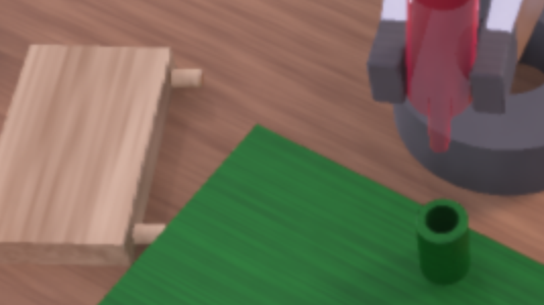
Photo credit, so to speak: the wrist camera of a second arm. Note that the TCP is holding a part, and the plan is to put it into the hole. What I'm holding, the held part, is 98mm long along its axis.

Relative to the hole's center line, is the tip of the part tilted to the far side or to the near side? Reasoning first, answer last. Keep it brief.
If it were straight, the part would be seen about 36° from end-on
It's seen about 32° from end-on
Its upper end leans 36 - 32 = 4° to the near side, so its tip points to the far side
Answer: far side

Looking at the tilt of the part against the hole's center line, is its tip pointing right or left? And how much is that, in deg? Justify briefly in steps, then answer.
Tip at x=439, y=144
30 mm back along its center line: x=441, y=53
If it were straight, that would be at x=431, y=43
The difference has a component of 8.5 px right
At about 5.77 px/mm, that's 8.5 / 5.77 = 1.5 mm
Its upper end leans asin(1.5 / 30) = 3° that way, so its tip points left
Answer: left, 3°

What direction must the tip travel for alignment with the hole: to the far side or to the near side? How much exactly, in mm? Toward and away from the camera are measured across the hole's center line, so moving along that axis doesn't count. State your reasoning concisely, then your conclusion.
Tip at x=439, y=144, hole at x=441, y=219
Gap along the axis ≈ 22.9 mm
Pushed straight in, it lands at x=443, y=210
Its miss has a component of 8.9 px to the far side
Scale that way ≈ 4.06 px/mm
Offset = 8.9 / 4.06 = 2.2 mm
Answer: near side, 2.2 mm
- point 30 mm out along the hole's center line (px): x=435, y=131
